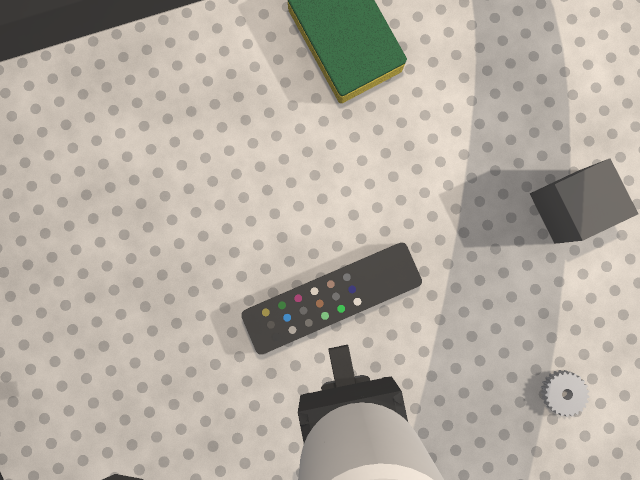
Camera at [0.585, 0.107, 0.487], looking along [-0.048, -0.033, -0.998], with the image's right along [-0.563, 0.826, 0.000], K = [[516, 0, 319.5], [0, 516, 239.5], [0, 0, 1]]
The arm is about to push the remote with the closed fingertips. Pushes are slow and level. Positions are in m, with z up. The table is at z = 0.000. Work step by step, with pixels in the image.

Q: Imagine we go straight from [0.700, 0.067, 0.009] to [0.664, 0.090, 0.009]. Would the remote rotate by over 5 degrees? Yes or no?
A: Center of mass: [331, 297]
Path: [212, 349] to [255, 330]
The line of the push goes through the center of mass.
That leaves almost no lever to turn it.
Answer: No
